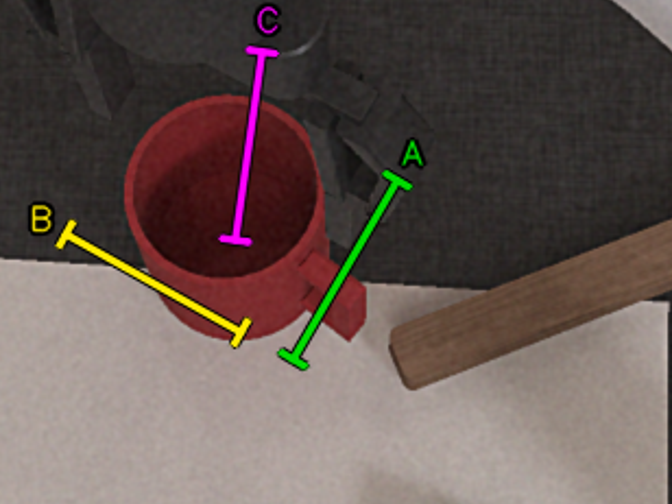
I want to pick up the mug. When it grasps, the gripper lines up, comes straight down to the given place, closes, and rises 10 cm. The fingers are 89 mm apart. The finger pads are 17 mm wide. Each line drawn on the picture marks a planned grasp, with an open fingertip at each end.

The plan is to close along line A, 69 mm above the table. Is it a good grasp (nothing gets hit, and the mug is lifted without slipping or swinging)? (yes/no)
yes
